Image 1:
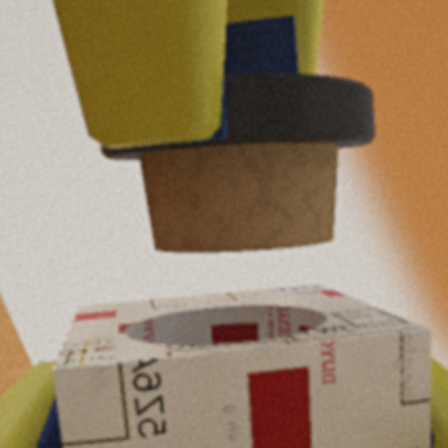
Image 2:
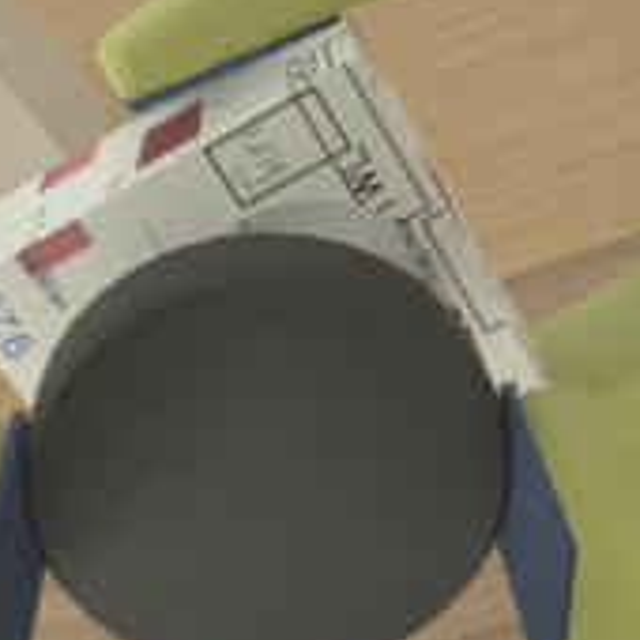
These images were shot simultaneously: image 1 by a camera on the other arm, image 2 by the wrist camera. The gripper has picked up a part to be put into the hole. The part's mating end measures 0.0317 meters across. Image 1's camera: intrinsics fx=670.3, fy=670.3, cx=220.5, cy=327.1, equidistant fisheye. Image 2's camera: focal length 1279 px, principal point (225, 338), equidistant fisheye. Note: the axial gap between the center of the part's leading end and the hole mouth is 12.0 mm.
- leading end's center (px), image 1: (244, 242)
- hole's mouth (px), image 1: (225, 322)
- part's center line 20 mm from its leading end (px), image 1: (236, 120)
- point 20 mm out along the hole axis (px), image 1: (216, 195)
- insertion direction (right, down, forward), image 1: [0.07, 0.98, 0.19]
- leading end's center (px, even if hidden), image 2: (261, 370)
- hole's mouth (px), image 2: (315, 330)
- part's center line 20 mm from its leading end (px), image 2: (266, 473)
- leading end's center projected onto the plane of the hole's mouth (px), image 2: (260, 318)
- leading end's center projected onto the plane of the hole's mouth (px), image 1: (248, 315)
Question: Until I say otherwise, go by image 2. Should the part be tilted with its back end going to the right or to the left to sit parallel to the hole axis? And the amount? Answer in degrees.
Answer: left, 1°
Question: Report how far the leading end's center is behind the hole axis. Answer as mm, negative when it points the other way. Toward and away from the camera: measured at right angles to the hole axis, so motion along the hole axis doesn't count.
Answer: -2.0
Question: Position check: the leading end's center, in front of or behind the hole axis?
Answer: in front
